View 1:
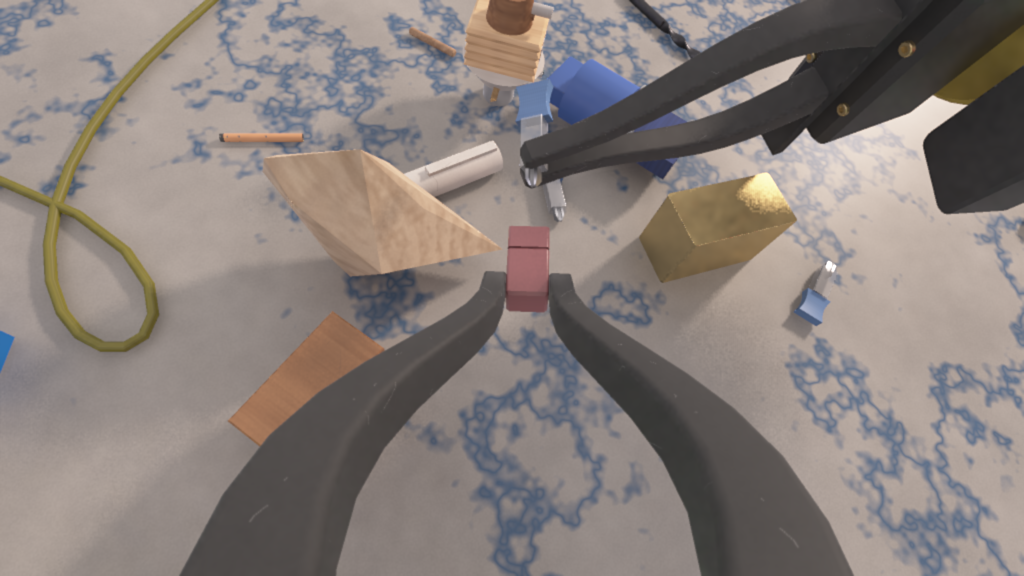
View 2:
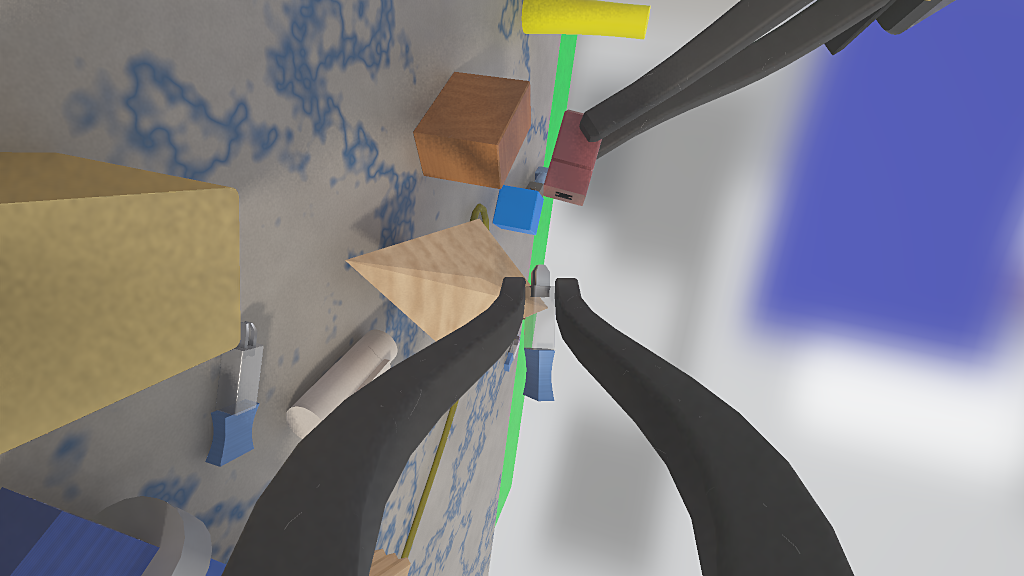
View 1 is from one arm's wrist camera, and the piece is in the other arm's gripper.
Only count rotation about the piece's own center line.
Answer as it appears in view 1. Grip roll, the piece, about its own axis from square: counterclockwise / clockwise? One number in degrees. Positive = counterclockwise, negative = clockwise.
22
